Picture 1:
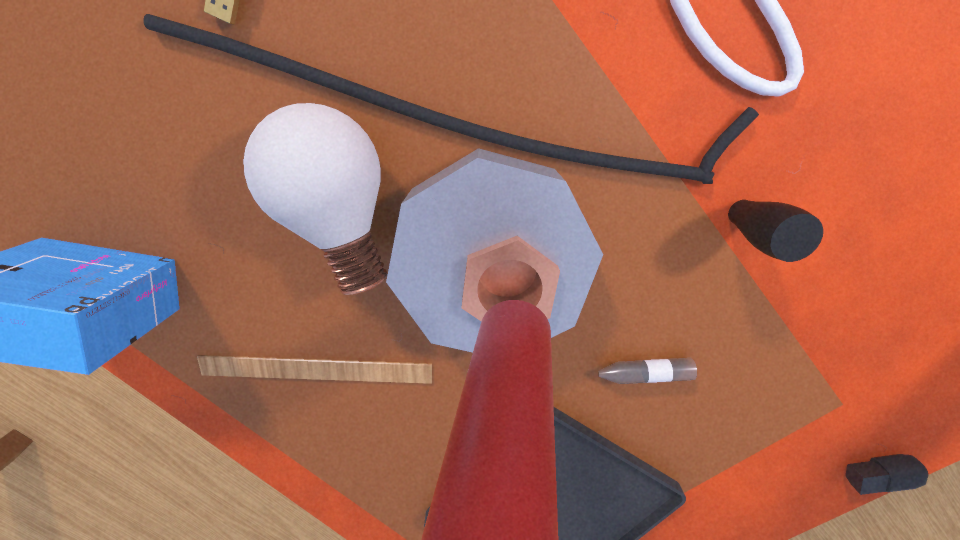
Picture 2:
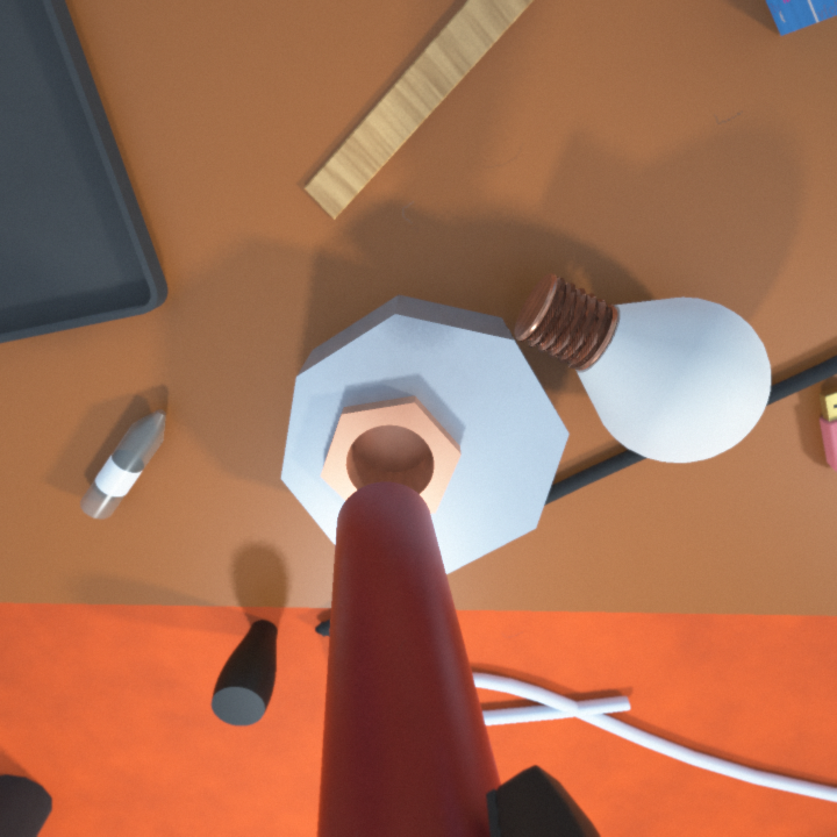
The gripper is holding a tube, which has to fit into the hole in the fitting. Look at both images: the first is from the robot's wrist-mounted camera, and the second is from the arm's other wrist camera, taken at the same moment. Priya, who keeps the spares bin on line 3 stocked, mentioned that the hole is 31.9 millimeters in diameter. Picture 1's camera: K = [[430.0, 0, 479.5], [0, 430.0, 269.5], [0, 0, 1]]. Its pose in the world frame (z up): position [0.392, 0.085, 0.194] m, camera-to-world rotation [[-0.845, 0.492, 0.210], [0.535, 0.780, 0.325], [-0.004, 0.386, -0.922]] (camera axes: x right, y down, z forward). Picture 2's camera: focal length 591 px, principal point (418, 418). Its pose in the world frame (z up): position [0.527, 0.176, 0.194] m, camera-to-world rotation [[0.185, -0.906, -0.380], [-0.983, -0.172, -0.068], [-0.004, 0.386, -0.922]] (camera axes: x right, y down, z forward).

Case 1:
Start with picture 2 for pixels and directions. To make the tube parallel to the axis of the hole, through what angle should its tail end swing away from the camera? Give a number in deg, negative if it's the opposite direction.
5
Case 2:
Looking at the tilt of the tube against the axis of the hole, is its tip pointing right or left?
left
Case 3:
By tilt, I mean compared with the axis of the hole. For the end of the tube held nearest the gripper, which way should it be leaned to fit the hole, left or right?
left
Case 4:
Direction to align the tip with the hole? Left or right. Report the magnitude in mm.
left, 0.2 mm
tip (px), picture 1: (515, 331)
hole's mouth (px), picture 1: (509, 290)
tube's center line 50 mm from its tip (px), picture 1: (505, 414)
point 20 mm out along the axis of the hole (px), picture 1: (512, 309)
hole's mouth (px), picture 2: (390, 465)
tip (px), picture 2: (384, 525)
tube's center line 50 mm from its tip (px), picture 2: (395, 634)
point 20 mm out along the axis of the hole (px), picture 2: (387, 493)
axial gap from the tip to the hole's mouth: 39.5 mm
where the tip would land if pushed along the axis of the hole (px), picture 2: (390, 465)
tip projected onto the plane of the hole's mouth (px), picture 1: (509, 290)
